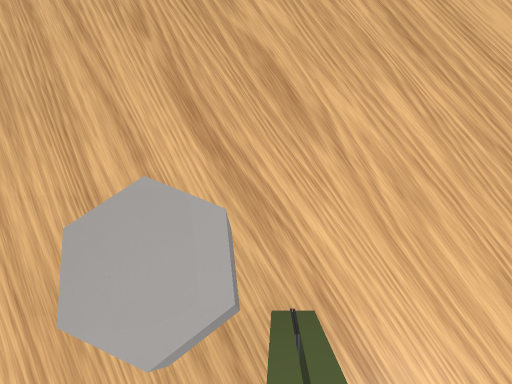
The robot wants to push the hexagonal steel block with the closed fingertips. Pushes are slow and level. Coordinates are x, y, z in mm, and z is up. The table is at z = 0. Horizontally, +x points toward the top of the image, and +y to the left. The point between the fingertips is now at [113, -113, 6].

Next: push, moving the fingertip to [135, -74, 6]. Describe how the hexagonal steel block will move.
It slides, and turns counterclockwise by about 10° (seen from above).

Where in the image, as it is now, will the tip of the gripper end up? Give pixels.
[179, 262]

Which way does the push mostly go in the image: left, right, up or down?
left

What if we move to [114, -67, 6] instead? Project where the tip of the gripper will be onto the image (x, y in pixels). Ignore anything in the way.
[154, 324]
